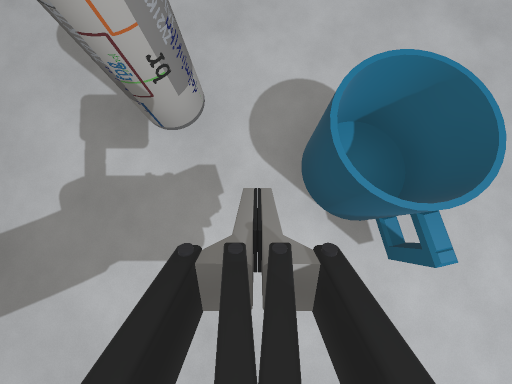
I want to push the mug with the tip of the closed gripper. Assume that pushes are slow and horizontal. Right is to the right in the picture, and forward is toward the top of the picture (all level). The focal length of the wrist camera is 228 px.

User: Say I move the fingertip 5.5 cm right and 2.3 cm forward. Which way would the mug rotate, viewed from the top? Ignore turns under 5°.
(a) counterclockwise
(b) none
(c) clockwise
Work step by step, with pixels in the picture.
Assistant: The push goes from [257, 206] to [361, 163].
In the picture, it goes mostly right.
The center of mass is at [374, 163]. Projected to the push's height, it's at [406, 143].
The push's line passes through the center of mass.
Pushing right, through the center of mass, slides it with almost no turn.
Answer: b

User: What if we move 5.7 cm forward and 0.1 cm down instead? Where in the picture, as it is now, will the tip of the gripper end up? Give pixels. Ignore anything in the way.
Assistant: [257, 106]

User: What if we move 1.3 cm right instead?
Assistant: [282, 206]

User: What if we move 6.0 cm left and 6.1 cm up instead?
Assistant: [17, 177]

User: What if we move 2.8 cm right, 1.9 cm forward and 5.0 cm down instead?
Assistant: [294, 189]
